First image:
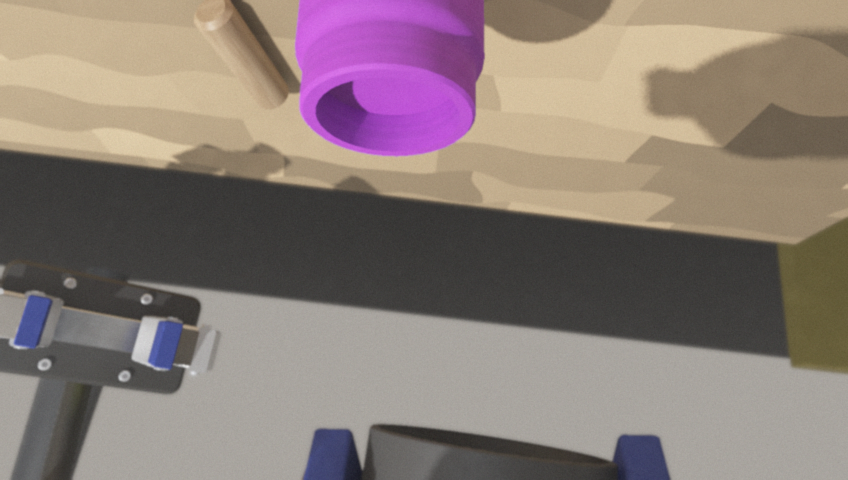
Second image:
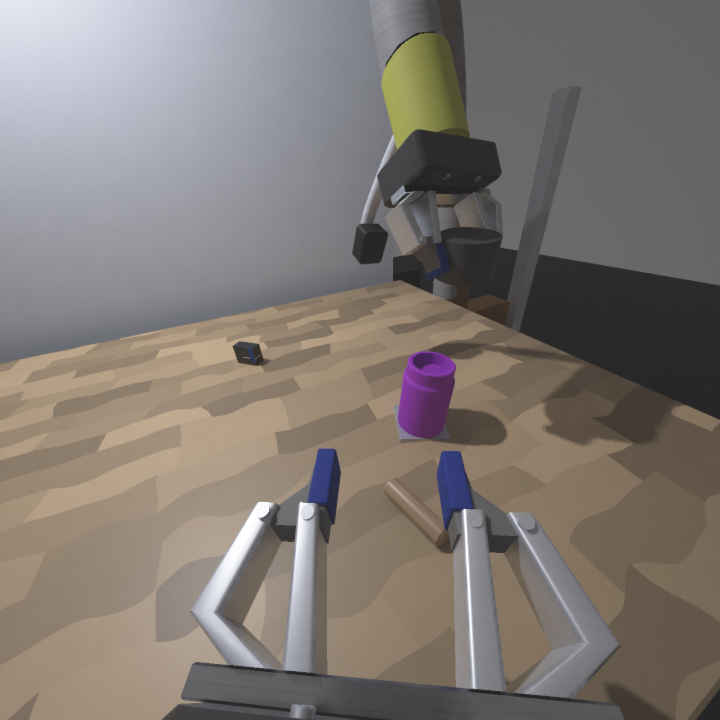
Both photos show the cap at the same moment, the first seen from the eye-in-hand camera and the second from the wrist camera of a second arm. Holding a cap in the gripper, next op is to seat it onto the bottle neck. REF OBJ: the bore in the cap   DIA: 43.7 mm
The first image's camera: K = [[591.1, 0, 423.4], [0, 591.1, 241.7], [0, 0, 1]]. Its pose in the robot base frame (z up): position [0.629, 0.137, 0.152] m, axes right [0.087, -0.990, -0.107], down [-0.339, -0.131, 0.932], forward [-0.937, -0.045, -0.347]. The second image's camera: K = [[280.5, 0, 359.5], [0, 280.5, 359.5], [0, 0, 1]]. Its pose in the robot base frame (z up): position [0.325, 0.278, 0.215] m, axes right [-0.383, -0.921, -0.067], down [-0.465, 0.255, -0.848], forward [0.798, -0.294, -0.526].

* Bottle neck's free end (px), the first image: (388, 118)
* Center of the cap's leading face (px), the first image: (490, 442)
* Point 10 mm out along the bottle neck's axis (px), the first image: (386, 155)
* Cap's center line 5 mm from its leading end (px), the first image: (487, 469)
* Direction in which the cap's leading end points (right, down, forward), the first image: [0.14, -0.96, 0.24]
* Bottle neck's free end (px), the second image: (431, 362)
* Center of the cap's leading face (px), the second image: (461, 274)
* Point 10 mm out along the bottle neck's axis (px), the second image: (433, 353)
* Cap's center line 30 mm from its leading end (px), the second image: (468, 236)
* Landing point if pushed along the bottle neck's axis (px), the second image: (444, 352)
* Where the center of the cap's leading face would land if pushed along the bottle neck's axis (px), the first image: (485, 101)

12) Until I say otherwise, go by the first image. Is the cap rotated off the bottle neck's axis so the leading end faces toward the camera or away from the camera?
Toward

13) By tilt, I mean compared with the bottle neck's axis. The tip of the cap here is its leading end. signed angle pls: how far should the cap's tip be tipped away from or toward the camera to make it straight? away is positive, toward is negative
+4°

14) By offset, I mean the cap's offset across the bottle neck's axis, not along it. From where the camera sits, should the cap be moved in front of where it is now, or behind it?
behind

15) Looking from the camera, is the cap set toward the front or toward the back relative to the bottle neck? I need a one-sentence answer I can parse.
It is set toward the front.

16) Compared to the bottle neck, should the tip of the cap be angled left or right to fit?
Left.

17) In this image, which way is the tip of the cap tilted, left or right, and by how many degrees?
Right, 7 degrees

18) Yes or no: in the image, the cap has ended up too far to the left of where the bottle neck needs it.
No
